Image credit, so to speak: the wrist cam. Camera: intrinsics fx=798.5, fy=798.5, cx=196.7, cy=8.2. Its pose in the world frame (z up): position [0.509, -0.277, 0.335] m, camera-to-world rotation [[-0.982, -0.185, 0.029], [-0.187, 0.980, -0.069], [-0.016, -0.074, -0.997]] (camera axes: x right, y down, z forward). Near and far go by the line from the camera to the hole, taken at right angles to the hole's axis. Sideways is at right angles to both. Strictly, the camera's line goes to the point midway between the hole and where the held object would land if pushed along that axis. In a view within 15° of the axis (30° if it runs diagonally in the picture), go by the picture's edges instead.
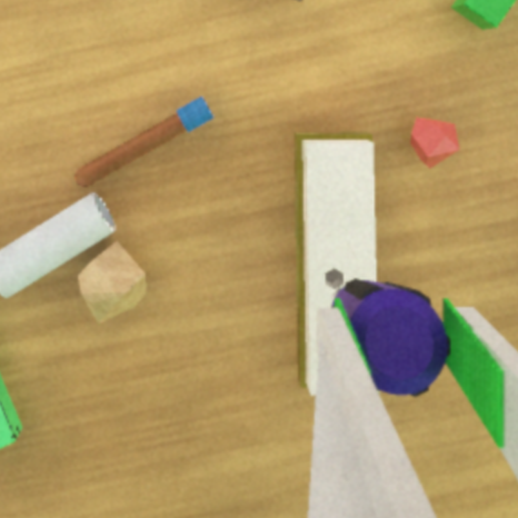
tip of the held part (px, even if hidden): (341, 298)
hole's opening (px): (334, 278)
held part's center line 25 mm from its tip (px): (347, 303)
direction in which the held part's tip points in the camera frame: [0.10, 0.29, 0.95]
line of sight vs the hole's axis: 17°
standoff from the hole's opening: 25.0 mm
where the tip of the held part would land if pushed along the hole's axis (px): (330, 280)

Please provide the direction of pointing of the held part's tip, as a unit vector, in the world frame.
[-0.13, 0.20, -0.97]

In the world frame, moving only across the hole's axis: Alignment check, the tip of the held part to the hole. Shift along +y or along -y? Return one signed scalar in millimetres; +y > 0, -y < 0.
-0.7

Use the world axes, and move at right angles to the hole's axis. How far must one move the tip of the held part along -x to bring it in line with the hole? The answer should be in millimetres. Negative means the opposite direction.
+1.2

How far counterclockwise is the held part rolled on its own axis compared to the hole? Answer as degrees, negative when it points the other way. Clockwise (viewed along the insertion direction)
+17

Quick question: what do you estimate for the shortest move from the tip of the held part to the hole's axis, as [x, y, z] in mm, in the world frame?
[-1.2, -0.7, 0.0]

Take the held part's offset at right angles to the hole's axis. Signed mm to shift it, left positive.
-1.3 mm

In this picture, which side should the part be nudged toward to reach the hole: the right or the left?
It should be nudged toward the right.

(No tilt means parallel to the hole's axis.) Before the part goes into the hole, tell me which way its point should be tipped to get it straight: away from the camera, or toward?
Toward

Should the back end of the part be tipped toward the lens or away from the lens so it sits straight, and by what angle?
Away from the lens, 14°
